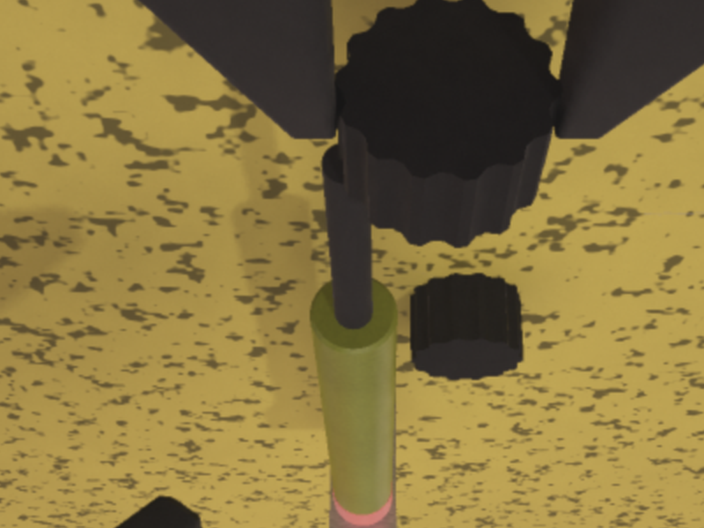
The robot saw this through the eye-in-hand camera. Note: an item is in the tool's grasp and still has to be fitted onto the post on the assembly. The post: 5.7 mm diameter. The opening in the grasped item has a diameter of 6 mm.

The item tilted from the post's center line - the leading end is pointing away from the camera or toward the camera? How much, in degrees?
0°
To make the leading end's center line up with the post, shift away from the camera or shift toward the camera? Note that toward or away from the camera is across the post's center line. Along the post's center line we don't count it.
Toward
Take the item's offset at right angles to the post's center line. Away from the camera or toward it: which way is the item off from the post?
away
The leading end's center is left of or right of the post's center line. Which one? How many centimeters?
Right, 1.10 cm
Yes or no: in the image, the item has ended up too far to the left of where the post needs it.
No
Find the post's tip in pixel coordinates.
(346, 162)
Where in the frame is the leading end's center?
(441, 158)
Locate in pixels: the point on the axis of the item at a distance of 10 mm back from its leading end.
(445, 109)
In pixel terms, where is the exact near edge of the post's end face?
(345, 183)
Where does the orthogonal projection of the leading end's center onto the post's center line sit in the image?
(345, 161)
